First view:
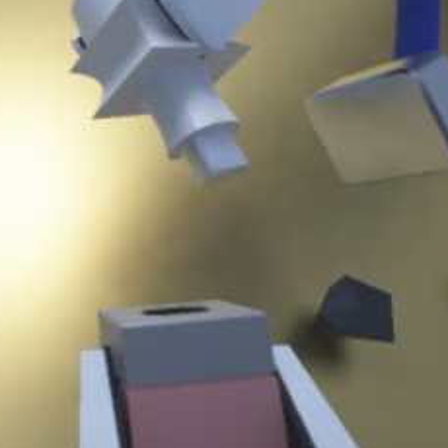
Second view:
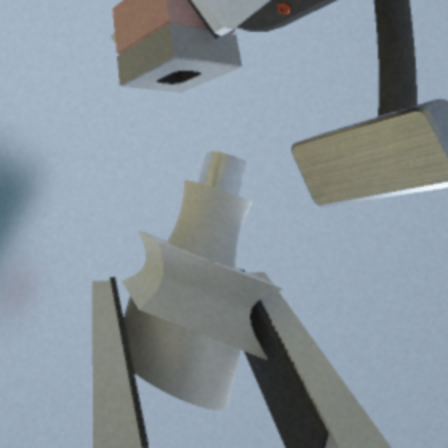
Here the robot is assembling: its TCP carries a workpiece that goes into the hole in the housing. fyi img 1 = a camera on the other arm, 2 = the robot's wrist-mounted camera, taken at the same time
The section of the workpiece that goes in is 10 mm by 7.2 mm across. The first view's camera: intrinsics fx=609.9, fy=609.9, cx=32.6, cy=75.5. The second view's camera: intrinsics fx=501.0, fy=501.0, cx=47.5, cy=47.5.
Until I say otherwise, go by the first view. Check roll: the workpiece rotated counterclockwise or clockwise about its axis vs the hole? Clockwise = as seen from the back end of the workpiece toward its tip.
counterclockwise
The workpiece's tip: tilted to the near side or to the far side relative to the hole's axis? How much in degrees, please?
12.0 deg to the near side
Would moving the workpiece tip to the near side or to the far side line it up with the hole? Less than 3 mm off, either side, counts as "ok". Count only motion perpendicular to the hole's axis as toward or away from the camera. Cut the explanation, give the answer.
near side
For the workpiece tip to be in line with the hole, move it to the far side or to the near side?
near side
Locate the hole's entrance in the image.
(174, 310)
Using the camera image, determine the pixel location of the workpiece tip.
(224, 176)
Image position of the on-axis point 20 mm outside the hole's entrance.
(160, 191)
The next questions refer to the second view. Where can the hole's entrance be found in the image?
(178, 77)
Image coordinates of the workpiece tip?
(225, 156)
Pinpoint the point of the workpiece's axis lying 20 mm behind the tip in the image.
(201, 249)
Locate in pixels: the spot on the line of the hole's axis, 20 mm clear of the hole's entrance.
(189, 157)
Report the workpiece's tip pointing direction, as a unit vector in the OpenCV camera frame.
[0.34, -0.91, 0.24]
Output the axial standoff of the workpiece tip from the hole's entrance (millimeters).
21.9
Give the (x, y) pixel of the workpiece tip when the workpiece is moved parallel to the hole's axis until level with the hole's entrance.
(210, 61)
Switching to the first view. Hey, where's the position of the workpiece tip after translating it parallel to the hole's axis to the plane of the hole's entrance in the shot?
(243, 304)
